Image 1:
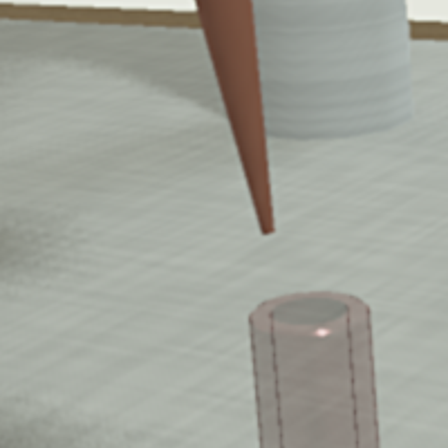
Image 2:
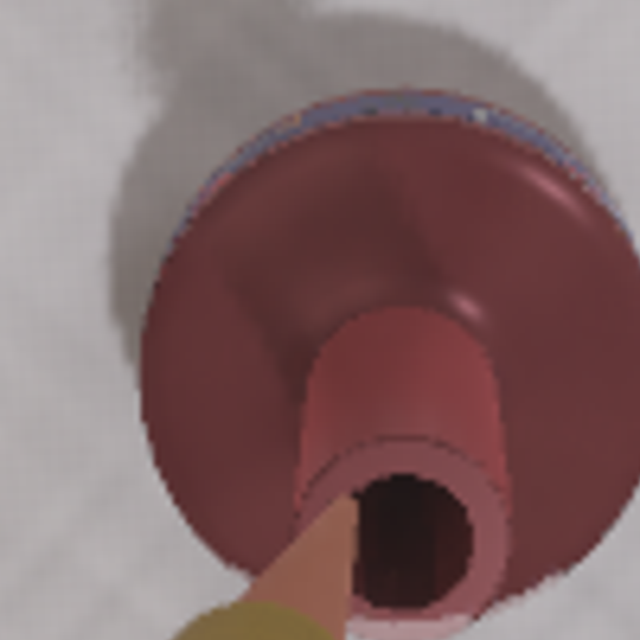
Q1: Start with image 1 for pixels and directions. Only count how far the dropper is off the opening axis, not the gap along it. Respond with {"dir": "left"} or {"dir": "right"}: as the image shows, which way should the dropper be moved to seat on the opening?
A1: {"dir": "right"}
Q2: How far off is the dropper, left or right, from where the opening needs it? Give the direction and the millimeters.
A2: 5 mm left
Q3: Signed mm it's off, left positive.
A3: 5 mm
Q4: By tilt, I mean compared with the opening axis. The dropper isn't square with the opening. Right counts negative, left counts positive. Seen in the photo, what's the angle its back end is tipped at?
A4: 6°
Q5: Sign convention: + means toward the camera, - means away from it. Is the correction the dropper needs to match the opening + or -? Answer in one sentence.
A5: The correction is +.
